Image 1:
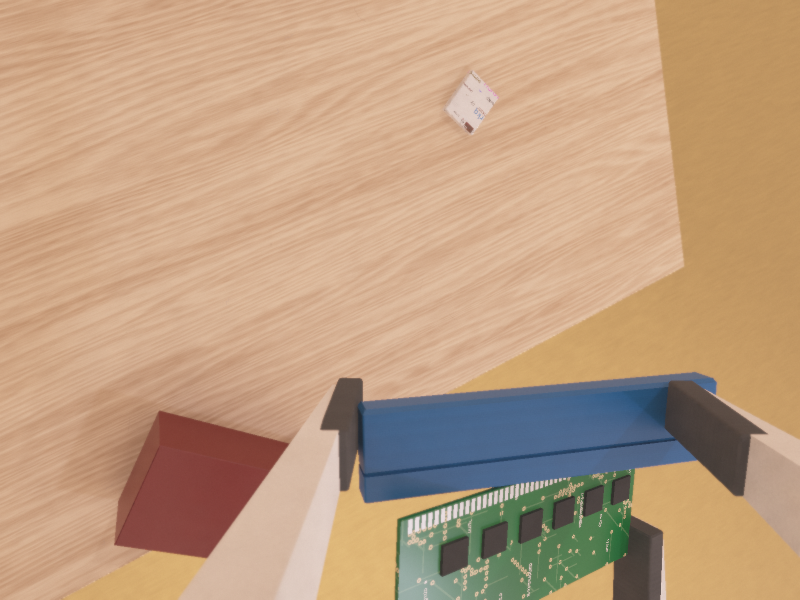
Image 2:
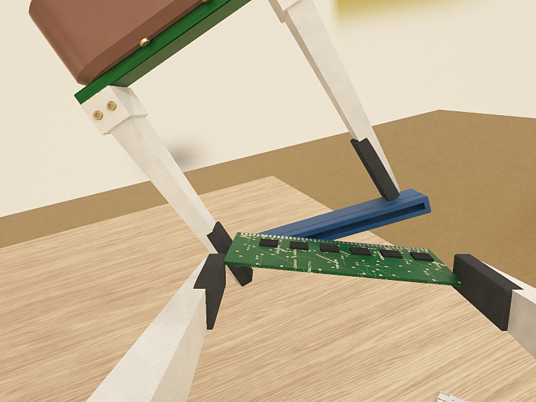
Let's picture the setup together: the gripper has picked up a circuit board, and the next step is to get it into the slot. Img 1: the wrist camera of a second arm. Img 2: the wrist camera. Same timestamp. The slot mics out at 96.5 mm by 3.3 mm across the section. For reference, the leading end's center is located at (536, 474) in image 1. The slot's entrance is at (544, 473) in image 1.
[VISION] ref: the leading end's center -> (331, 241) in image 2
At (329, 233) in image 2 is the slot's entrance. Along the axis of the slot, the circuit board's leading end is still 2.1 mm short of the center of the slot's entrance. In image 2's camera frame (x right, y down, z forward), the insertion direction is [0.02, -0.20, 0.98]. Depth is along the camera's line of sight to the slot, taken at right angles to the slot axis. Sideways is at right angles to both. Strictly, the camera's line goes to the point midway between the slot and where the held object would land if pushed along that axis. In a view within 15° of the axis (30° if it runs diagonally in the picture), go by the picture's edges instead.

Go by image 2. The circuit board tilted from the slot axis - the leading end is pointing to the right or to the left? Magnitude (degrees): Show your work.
Leading end at (331, 241)
30 mm back along its center line: (338, 264)
If it were straight, that would be at (341, 263)
The difference has a component of 3.3 px to the left
At about 2.39 px/mm, that's 3.3 / 2.39 = 1.4 mm
Its tail end leans asin(1.4 / 30) = 3° that way, so its leading end points to the right
Answer: right, 3°

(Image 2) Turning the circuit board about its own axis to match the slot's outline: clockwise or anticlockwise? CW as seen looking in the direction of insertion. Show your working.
Across its leading end, its midline runs from (242, 233) to (423, 249)
Matched to the slot, that would run from (246, 264) to (422, 217)
So it's rolled about 21° clockwise
Answer: anticlockwise

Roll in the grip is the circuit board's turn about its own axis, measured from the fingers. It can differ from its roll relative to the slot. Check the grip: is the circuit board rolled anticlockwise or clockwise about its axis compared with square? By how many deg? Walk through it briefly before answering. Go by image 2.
Across its leading end, its midline runs from (242, 233) to (423, 249)
Square in the fingers, that would run from (241, 240) to (424, 243)
So it's rolled about 4° clockwise
Answer: clockwise, 4°

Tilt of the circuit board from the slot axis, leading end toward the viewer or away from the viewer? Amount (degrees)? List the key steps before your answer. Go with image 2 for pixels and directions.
If it were straight, the circuit board would be seen about 19° from end-on
It's seen about 19° from end-on
Its tail end leans 19 - 19 = 0°
Answer: 0°

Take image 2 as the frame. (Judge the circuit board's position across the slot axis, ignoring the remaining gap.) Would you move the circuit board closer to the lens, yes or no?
Yes

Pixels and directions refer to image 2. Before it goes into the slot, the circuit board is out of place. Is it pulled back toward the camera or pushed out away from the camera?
Pushed out
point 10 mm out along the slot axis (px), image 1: (543, 507)
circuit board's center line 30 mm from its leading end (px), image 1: (530, 572)
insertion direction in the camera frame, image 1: [-0.01, -0.99, -0.14]
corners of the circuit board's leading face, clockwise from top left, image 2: (242, 232), (423, 248), (423, 251), (241, 235)
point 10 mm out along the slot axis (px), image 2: (332, 238)
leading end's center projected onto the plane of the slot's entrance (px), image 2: (331, 240)
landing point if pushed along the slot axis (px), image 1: (537, 467)

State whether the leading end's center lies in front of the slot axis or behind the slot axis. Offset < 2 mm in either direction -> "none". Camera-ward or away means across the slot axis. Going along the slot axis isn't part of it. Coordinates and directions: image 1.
behind

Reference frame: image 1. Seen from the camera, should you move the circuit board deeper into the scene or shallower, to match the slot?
Shallower
